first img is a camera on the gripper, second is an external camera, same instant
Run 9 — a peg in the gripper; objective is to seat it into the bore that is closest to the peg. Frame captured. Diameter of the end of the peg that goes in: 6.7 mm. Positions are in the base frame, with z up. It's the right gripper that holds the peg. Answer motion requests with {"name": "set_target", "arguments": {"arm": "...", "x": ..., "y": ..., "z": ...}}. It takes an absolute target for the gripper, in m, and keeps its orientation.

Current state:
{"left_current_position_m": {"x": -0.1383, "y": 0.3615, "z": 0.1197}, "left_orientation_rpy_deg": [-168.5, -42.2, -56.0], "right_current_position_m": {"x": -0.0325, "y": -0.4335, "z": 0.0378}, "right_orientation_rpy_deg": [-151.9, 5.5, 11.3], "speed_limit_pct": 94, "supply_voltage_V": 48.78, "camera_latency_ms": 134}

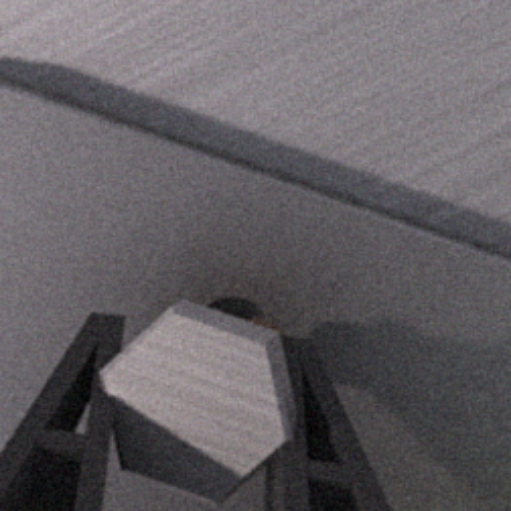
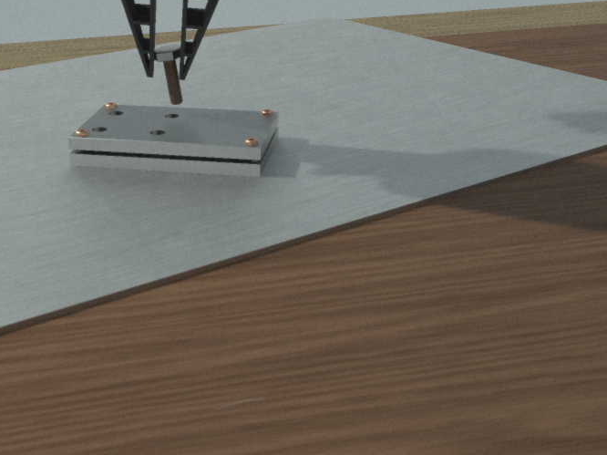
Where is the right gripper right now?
{"x": -0.0325, "y": -0.4335, "z": 0.0378}
